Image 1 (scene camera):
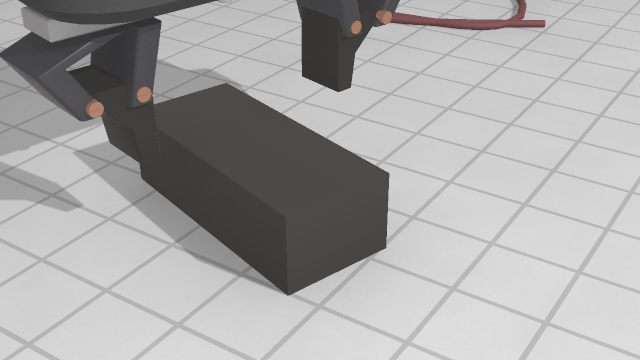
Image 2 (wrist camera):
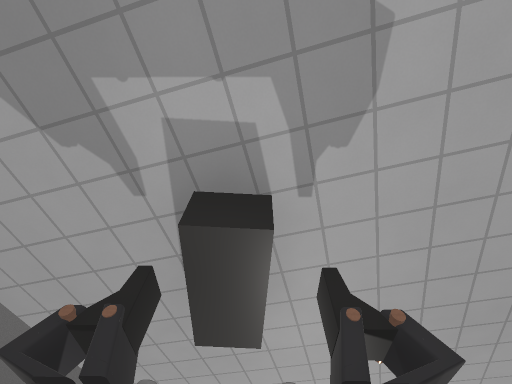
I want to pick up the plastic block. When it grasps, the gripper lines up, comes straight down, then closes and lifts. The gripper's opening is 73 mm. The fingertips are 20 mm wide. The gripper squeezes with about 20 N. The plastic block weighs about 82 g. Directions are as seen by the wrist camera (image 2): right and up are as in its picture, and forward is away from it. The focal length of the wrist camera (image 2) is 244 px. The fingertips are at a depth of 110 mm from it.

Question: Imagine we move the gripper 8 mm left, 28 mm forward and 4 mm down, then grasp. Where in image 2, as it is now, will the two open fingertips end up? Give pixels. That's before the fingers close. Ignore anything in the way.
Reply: (163, 269) and (291, 271)

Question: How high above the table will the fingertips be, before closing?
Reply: 7 mm

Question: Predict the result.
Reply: It's held firmly, and lifts cleanly.

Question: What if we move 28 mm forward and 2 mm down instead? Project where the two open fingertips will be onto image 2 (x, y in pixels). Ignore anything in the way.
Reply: (177, 267) and (306, 269)
